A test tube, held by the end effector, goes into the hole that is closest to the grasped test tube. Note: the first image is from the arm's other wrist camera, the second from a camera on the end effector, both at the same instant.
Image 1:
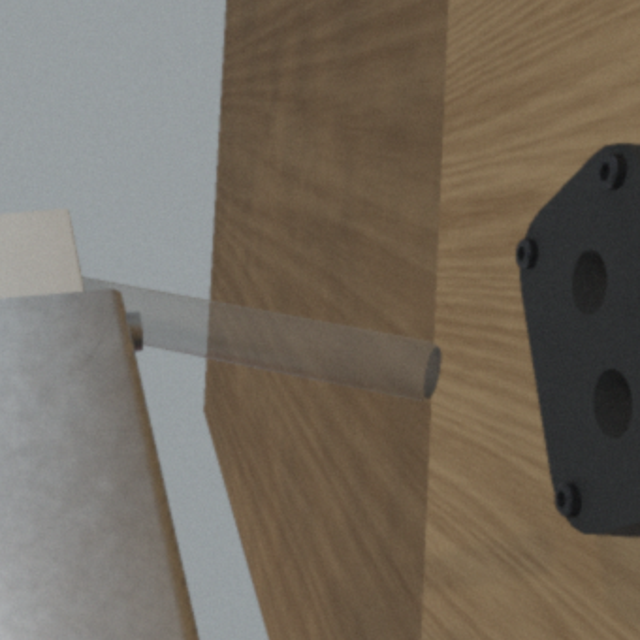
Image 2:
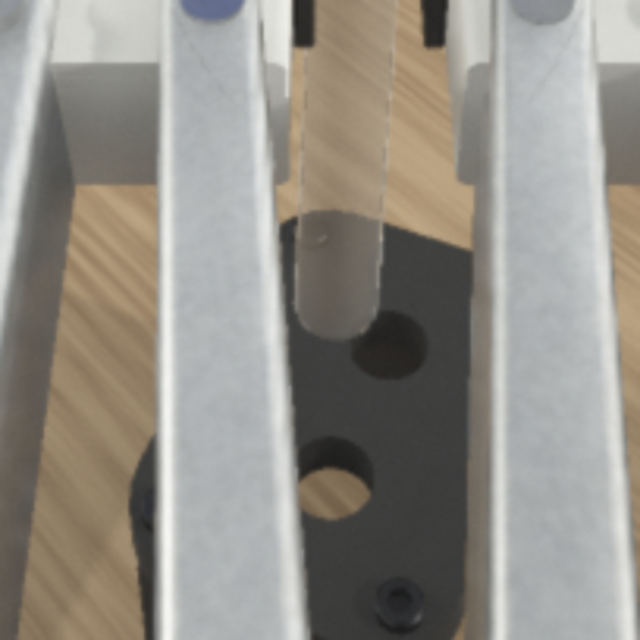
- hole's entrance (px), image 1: [612, 403]
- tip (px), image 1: [432, 372]
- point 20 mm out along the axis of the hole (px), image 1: [456, 396]
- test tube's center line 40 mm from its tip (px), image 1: [153, 318]
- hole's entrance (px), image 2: [330, 476]
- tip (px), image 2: [335, 312]
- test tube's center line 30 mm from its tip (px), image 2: [348, 65]
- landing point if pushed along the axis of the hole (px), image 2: [334, 445]
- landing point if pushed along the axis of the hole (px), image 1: [603, 380]
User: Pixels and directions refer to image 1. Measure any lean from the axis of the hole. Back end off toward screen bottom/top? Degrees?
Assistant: Toward screen top, 9.2°
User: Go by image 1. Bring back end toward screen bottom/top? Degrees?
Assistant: Toward screen bottom, 9.2°
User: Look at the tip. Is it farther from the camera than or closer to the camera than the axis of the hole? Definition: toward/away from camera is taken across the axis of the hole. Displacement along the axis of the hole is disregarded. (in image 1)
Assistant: farther
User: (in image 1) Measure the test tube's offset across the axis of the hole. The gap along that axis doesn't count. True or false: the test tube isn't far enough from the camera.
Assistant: False
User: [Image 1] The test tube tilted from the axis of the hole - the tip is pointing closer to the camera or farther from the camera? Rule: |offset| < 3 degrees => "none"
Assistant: closer
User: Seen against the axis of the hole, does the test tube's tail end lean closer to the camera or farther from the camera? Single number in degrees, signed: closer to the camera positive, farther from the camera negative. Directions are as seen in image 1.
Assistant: -4.8
